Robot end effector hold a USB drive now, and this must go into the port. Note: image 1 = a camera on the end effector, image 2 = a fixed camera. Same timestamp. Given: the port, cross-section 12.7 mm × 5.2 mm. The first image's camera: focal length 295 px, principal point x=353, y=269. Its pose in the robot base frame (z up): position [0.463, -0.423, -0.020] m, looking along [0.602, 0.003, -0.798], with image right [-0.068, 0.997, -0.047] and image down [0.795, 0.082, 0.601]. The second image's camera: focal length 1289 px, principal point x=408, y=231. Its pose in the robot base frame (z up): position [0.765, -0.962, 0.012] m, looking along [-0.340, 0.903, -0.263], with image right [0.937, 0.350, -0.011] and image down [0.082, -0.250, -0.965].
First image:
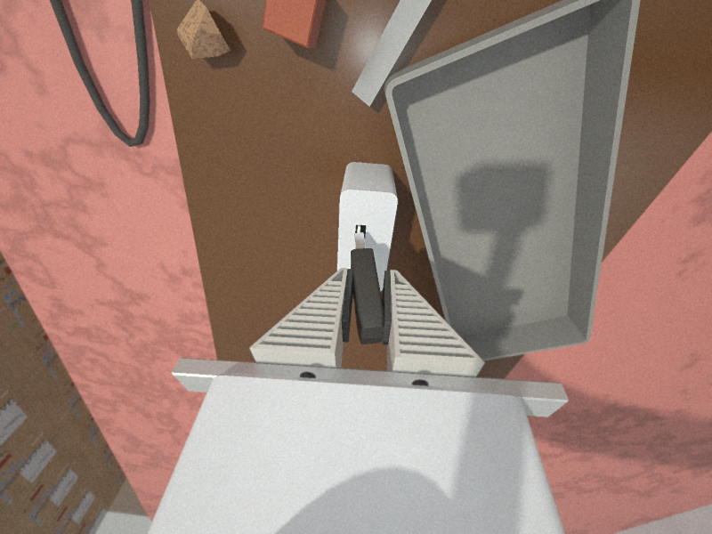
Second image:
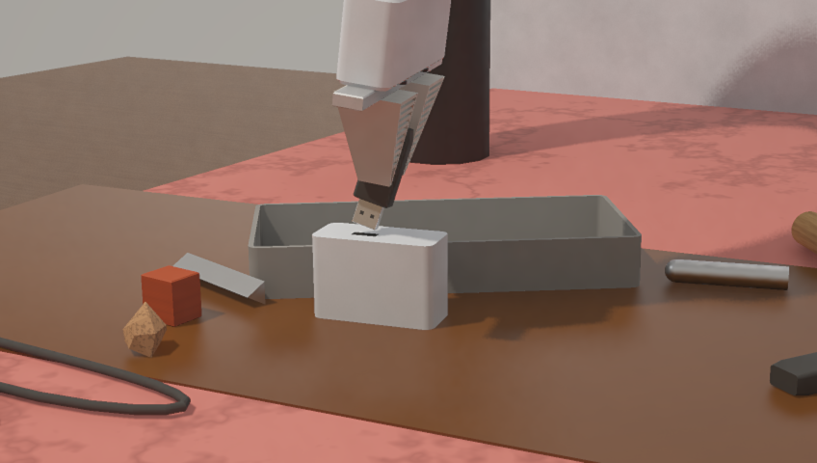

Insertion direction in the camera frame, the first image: [0.05, -0.60, 0.80]
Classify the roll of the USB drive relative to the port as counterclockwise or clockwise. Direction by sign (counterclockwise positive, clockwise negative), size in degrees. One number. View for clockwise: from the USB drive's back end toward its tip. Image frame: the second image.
3
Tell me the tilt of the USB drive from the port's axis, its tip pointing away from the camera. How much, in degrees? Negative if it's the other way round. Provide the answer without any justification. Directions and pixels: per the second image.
-3
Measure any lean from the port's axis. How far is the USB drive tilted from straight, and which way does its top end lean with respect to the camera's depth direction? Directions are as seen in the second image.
3 degrees, top end away from the camera
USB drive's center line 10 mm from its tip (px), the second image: x=371, y=205
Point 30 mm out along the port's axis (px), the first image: x=358, y=272
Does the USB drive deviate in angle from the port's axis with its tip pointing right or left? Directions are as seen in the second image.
Left
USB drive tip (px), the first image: x=358, y=241
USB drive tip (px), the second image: x=364, y=225
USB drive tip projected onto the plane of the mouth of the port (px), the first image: x=358, y=236
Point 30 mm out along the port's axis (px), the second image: x=363, y=172
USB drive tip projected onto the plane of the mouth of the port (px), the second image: x=365, y=234
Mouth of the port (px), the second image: x=365, y=234
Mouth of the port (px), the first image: x=360, y=236
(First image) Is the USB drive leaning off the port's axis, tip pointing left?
Yes
